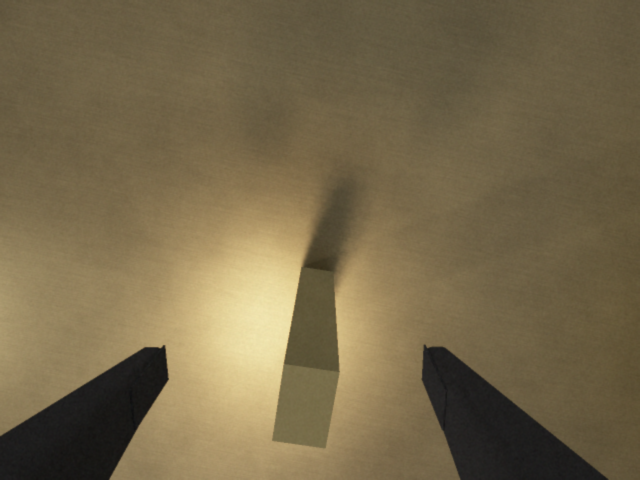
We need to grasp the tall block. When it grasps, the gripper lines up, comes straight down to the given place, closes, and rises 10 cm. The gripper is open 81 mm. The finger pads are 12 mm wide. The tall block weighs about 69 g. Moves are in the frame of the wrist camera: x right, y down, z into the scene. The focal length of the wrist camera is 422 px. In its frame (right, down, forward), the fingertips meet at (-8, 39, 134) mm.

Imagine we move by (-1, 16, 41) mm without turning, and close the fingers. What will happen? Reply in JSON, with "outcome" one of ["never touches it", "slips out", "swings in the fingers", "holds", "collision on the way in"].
{"outcome": "holds"}

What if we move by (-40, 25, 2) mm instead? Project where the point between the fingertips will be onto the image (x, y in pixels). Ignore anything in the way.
(169, 436)
